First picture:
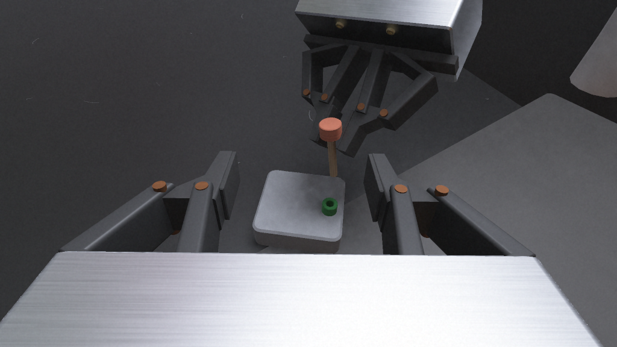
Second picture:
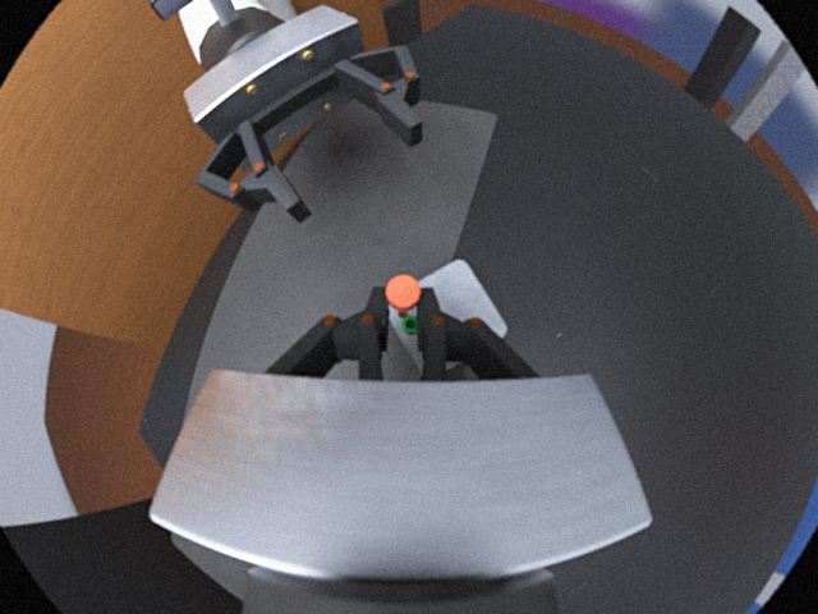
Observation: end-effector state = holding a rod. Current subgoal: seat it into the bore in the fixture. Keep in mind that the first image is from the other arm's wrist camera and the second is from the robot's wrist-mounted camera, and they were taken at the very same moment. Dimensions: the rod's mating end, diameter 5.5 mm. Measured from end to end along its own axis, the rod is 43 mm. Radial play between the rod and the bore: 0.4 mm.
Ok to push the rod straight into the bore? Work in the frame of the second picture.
No. Swing the rod's tail end 9° left, pivoting on its bottom. Then slide it straight in.
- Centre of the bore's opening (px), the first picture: (330, 203)
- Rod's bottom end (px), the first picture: (333, 174)
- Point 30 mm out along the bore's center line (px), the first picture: (333, 178)
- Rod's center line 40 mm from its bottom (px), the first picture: (330, 127)
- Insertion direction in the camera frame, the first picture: [-0.03, 0.68, 0.73]
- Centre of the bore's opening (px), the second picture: (410, 324)
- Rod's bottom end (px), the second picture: (402, 313)
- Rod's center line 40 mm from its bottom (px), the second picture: (403, 292)
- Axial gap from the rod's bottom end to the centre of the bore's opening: 3.4 cm
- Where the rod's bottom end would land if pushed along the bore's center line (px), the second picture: (410, 323)
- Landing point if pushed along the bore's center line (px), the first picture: (329, 203)
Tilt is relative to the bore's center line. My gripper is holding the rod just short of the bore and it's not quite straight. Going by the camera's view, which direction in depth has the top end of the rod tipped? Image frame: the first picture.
Away from the camera
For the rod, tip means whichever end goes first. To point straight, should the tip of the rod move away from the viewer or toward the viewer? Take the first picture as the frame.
away
